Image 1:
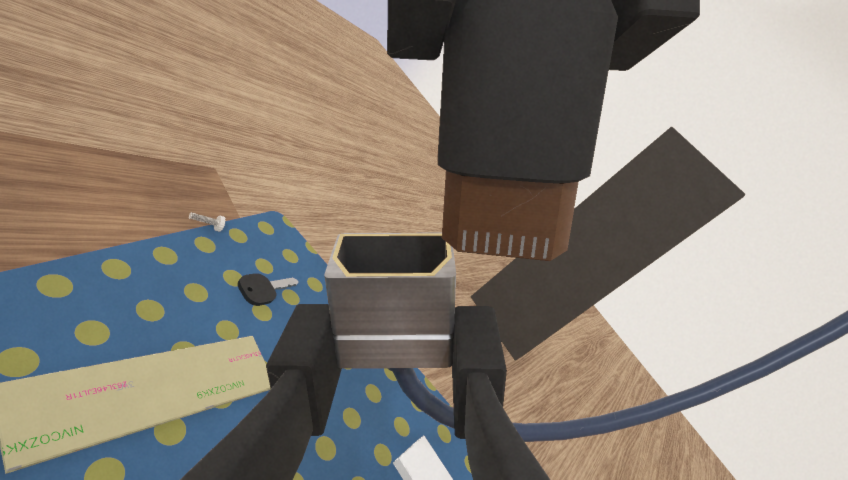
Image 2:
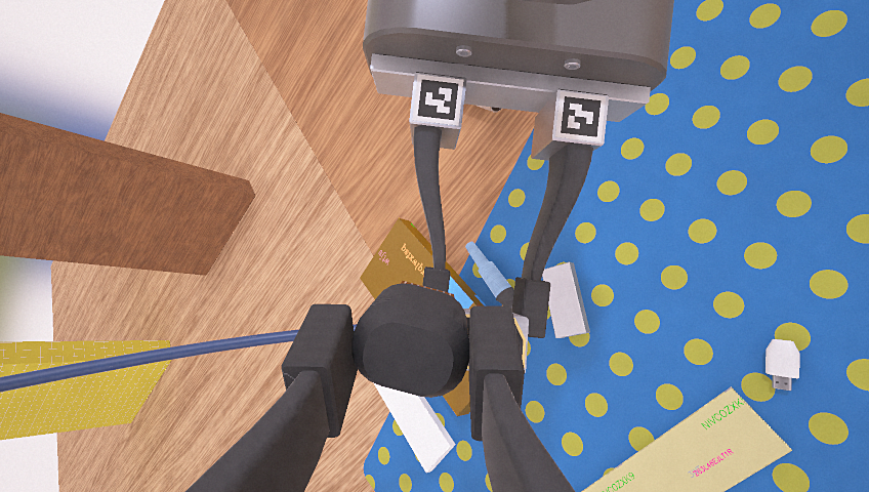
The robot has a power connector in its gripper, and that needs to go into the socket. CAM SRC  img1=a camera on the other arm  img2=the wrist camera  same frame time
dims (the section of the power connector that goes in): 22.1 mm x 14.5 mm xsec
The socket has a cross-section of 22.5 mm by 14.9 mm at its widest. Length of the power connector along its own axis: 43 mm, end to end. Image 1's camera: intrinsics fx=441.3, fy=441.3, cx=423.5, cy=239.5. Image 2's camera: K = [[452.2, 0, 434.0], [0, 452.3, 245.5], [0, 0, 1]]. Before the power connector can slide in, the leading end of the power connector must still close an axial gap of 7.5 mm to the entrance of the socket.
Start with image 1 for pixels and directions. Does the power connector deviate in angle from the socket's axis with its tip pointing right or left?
Left

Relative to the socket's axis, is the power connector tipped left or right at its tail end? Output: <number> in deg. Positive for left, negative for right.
-2

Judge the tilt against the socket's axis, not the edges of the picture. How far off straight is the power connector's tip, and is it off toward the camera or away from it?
10°, toward the camera

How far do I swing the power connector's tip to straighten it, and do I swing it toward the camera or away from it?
10°, away from the camera

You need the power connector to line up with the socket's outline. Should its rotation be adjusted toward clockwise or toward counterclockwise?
It should be adjusted toward counterclockwise.

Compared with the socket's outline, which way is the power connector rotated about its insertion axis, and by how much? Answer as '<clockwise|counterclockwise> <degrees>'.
clockwise 10

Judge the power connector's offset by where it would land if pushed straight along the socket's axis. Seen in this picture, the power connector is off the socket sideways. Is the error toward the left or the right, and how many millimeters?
Toward the right, 21 mm

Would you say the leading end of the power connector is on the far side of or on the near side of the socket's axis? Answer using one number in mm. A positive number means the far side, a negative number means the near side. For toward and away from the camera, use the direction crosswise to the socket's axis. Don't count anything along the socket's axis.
-8

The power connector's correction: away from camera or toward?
Away from the camera.
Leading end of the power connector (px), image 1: (503, 242)
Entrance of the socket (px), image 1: (392, 253)
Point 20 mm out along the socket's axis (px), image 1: (388, 160)
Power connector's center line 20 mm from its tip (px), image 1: (515, 129)
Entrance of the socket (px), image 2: (486, 342)
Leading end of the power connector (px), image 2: (422, 310)
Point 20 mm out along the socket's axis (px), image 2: (497, 352)
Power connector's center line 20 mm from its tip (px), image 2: (416, 328)
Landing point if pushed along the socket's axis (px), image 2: (422, 309)
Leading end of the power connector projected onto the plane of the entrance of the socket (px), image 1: (499, 276)
